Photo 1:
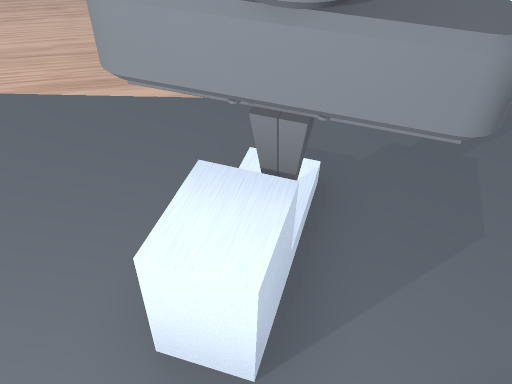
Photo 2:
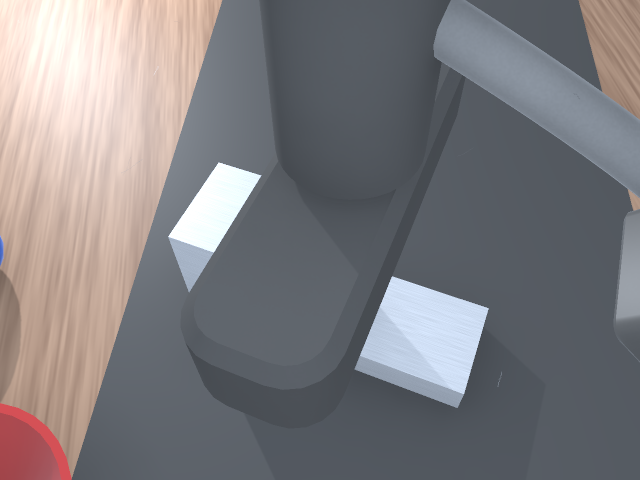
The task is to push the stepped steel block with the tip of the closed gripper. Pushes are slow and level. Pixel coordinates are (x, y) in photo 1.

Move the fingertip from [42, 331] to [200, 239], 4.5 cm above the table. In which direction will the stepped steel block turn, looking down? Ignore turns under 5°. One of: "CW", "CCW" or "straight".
CCW
